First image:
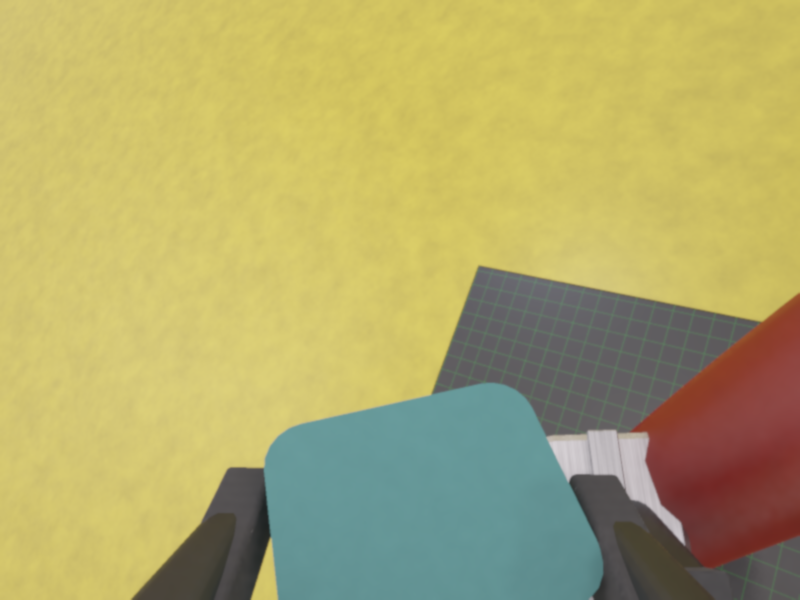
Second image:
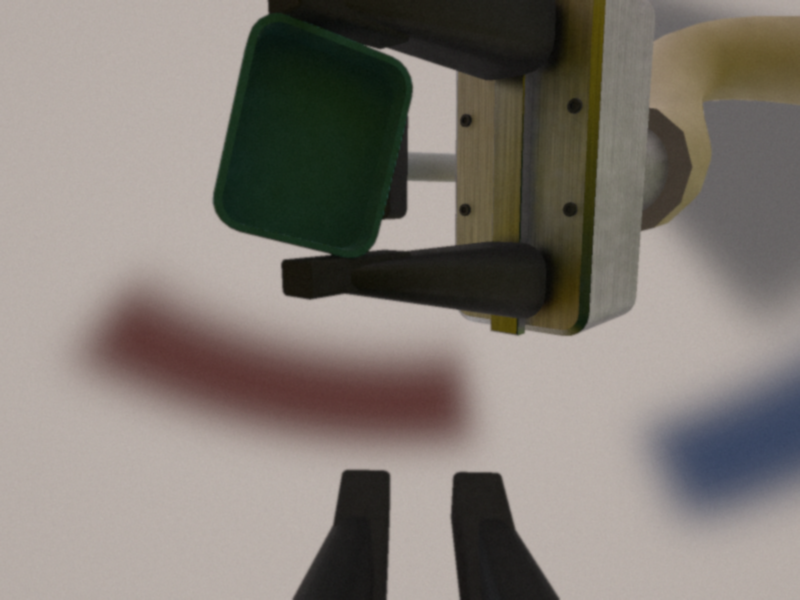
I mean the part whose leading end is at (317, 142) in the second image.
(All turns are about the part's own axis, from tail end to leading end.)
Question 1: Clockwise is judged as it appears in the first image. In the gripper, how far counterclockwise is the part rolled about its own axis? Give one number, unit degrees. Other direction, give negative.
+16
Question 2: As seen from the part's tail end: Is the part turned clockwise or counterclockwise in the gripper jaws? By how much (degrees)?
16 deg counterclockwise
